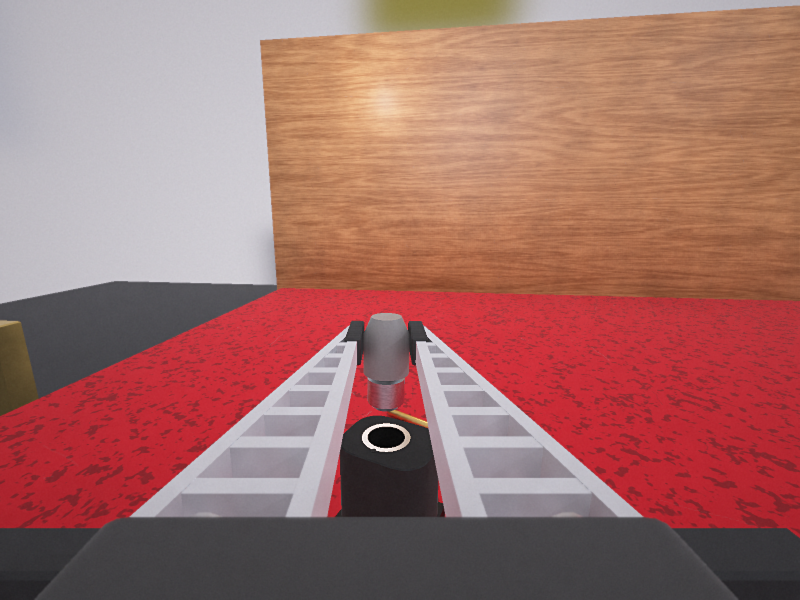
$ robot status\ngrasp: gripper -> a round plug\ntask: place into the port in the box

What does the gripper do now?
It's lined up and straight, so guide it straight in.

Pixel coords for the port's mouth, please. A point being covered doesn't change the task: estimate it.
(386, 436)

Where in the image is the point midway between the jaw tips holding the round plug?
(386, 332)

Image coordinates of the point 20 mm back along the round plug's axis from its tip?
(386, 356)

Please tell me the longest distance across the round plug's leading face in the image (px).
26

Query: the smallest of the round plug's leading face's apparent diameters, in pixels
12

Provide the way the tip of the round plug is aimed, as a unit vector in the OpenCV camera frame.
[-0.01, 0.98, 0.21]

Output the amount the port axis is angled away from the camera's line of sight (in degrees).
57

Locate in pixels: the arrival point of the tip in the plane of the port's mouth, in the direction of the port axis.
(386, 436)

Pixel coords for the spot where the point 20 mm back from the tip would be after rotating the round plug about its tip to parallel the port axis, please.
(386, 357)
